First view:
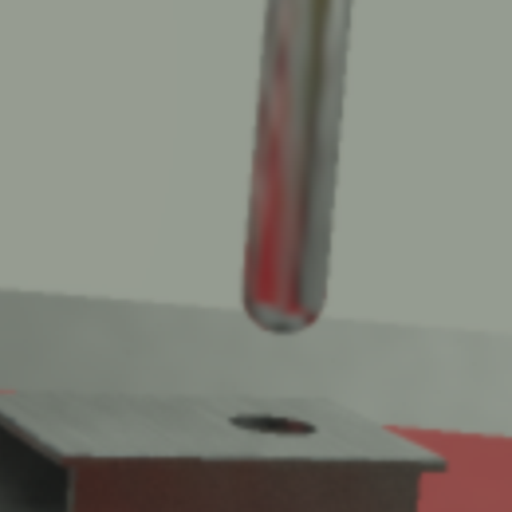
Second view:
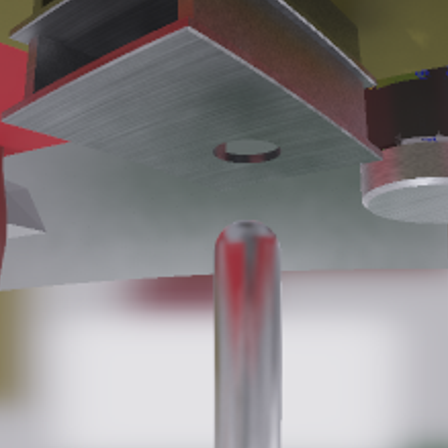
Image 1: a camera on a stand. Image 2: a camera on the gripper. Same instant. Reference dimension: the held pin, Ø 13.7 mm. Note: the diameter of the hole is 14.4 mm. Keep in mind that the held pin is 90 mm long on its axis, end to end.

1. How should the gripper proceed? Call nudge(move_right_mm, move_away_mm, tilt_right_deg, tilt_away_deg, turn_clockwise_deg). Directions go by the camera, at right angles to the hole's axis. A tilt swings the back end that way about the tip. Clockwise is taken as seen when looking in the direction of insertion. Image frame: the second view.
nudge(0.2, 0.2, 0, 0, 0)
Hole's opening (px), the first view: (273, 425)
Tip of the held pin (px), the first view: (280, 333)
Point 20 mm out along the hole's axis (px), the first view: (284, 306)
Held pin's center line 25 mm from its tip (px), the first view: (293, 183)
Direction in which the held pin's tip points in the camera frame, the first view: [-0.06, 0.99, 0.11]
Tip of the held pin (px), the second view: (247, 221)
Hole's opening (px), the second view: (247, 152)
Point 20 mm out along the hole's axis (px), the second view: (248, 242)
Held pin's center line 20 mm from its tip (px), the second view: (248, 317)
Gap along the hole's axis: 15 mm
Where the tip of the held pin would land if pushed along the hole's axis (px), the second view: (245, 151)
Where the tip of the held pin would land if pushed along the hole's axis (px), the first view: (271, 425)
